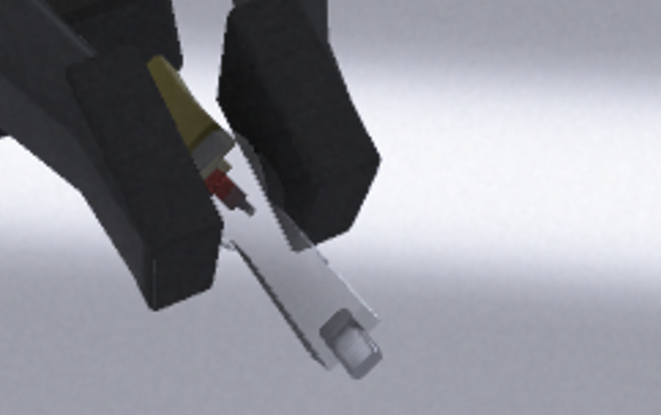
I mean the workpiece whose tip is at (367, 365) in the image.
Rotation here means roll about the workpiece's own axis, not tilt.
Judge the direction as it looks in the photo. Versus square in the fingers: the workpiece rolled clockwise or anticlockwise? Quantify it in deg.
30° anticlockwise
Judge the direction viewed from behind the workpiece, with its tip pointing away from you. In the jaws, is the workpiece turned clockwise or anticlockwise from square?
clockwise
